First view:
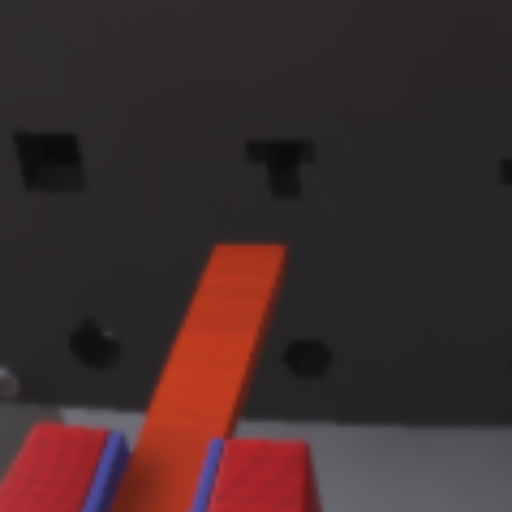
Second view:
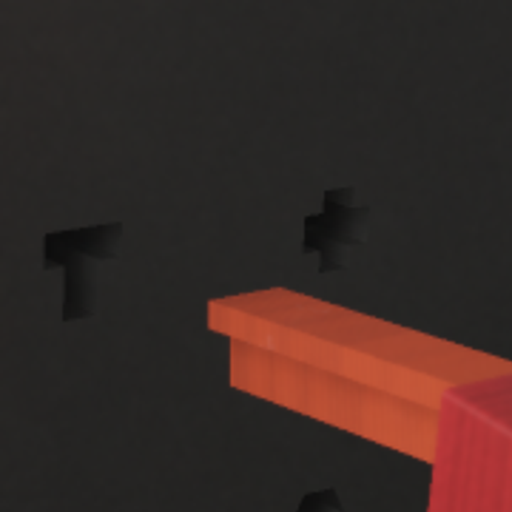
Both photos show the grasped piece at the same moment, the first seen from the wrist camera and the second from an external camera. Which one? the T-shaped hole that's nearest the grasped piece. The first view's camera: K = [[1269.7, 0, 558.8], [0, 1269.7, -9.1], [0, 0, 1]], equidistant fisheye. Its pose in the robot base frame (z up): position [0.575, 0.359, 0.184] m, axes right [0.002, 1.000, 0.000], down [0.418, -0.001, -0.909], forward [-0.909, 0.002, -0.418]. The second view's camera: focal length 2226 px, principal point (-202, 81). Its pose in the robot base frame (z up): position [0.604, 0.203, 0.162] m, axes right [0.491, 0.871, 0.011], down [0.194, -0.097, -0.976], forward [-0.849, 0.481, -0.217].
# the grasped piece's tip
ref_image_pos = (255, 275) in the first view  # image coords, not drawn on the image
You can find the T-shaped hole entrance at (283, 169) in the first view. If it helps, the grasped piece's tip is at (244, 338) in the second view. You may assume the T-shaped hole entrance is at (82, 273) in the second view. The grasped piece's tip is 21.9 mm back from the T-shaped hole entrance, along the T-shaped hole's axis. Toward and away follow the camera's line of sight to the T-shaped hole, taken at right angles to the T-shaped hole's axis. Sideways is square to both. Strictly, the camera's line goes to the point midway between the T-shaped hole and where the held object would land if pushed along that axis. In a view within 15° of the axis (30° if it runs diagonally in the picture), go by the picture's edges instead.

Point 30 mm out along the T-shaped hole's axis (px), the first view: (232, 322)
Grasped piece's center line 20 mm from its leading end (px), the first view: (215, 388)
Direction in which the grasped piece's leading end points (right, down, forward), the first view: [-0.01, -0.36, 0.93]
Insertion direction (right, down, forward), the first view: [0.00, -0.42, 0.91]
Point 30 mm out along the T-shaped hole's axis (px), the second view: (300, 370)
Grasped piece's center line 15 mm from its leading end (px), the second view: (369, 382)
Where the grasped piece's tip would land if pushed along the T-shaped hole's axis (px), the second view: (90, 270)
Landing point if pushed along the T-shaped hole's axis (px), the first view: (290, 168)
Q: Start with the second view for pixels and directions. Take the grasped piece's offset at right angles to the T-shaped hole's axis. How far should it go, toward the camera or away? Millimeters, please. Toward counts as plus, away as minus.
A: +0.7 mm
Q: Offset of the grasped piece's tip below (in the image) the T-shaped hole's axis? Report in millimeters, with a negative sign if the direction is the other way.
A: -0.6
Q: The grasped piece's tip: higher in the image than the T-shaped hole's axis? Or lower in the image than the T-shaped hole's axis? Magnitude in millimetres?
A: 0.6 mm higher
